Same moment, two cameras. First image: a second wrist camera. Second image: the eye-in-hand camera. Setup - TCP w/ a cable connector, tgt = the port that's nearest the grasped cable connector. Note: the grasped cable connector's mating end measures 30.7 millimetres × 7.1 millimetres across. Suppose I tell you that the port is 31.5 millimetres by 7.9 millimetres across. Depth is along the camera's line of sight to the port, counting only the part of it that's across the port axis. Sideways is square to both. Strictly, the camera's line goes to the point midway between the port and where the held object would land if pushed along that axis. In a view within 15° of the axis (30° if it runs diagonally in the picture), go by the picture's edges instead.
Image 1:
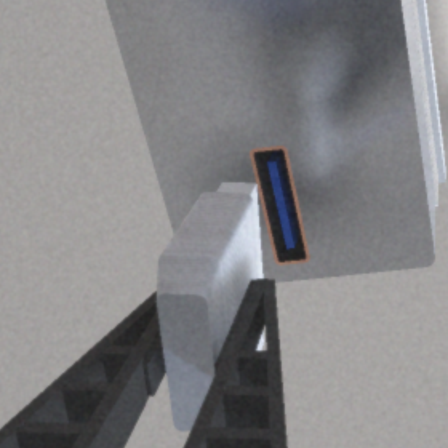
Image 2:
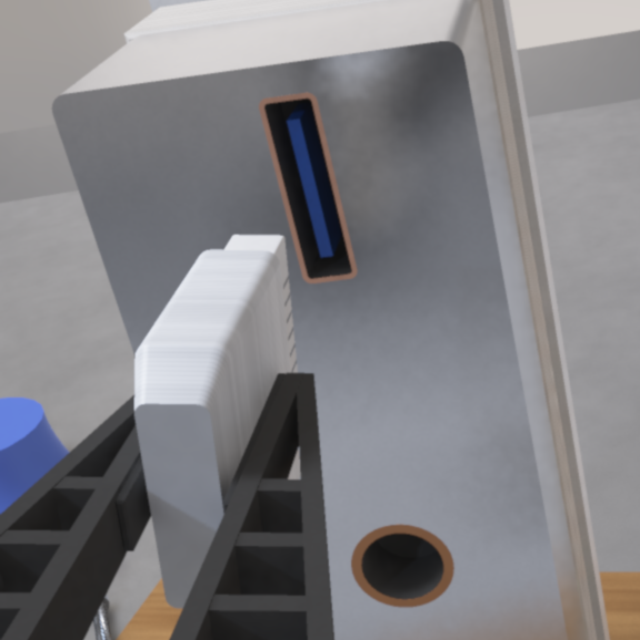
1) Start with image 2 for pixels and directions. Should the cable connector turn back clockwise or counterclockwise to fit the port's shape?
counterclockwise
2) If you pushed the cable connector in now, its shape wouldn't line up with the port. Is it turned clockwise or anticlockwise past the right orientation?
It's turned clockwise past it.
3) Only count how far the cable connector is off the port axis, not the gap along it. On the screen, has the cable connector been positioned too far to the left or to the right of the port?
It has been positioned too far to the right.
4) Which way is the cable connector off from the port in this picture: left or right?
right
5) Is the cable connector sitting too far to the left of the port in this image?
No
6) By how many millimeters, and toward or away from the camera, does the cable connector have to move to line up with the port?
6.1 mm toward the camera.
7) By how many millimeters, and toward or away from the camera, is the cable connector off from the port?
6.1 mm away from the camera.
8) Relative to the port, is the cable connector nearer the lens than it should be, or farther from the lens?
Farther
